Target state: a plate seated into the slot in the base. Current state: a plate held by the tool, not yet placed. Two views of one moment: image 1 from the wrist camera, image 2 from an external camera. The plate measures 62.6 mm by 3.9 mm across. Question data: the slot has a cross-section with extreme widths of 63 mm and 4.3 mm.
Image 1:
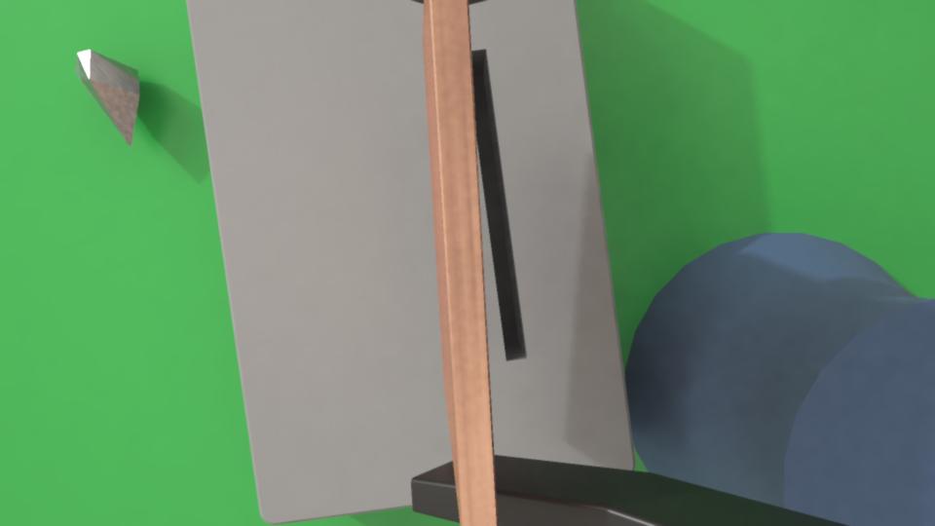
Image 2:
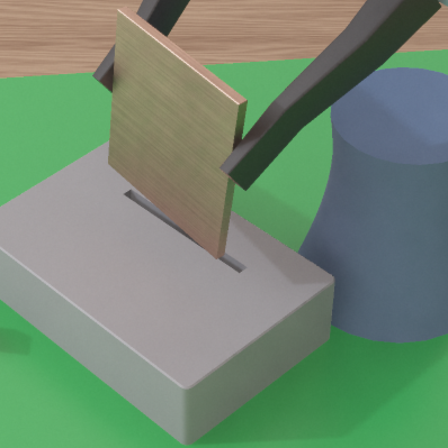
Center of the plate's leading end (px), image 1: [443, 214]
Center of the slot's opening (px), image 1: [496, 205]
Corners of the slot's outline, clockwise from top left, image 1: [464, 51], [486, 48], [527, 358], [506, 361]
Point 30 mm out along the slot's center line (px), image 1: [502, 200]
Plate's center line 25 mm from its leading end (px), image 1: [448, 224]
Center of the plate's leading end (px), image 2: [164, 208]
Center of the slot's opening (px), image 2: [183, 229]
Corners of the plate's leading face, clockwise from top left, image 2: [107, 164], [115, 160], [224, 255], [216, 259]
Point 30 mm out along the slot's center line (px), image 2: [182, 169]
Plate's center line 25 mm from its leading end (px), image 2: [169, 157]
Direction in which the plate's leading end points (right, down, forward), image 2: [-0.03, 0.69, 0.72]
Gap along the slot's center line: 17.8 mm
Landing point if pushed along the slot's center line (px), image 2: [165, 243]
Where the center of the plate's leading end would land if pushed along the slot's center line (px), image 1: [445, 216]
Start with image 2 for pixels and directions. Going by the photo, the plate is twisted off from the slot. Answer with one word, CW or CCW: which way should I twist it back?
CCW
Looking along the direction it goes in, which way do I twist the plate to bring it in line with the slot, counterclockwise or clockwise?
Twist it 4° counterclockwise.
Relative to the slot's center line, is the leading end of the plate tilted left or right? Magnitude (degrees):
5 deg left
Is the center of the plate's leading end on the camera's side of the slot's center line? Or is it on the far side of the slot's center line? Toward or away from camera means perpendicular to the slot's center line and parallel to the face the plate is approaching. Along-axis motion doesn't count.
Camera's side
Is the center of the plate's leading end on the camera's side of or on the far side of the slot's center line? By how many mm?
7.7 mm to the camera's side
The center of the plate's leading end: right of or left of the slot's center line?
Left
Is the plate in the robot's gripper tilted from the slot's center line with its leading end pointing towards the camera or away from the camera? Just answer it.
Away
